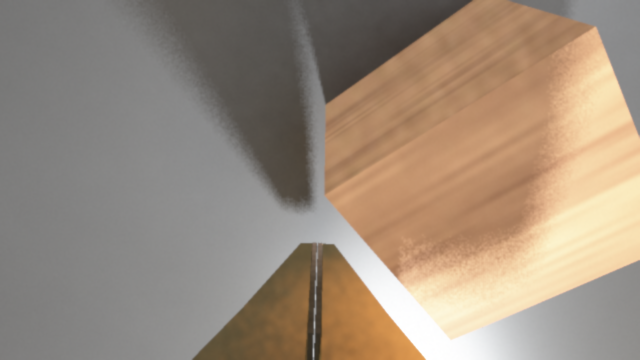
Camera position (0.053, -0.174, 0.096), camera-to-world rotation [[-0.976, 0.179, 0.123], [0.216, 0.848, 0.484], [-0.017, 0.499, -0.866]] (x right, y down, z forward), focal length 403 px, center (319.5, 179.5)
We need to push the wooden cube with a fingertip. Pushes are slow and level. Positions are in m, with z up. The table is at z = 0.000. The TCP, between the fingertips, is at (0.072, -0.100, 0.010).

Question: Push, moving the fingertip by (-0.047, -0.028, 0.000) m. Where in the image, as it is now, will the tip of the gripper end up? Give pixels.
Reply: (489, 141)

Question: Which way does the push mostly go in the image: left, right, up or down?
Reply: right

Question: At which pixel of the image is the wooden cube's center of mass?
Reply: (467, 159)

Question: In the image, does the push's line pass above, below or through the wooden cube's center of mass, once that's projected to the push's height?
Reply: Below it

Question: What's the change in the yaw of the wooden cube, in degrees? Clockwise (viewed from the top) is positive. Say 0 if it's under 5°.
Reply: -52
